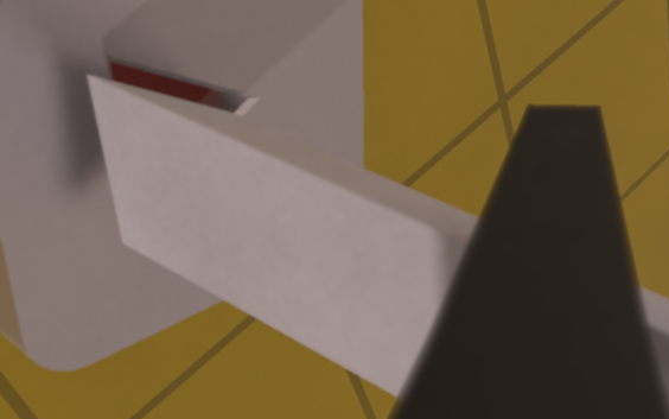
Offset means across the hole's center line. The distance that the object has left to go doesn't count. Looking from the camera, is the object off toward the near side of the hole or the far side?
Near side

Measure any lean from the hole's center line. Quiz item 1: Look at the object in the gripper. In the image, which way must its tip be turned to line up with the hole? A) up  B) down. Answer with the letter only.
A

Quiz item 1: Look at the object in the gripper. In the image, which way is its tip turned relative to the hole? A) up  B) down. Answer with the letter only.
B

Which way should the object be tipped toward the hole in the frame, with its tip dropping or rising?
rising

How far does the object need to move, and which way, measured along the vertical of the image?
2.4 mm toward the top

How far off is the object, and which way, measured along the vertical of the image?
2.4 mm toward the bottom

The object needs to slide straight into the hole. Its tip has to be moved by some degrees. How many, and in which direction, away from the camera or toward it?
5 degrees, toward the camera.
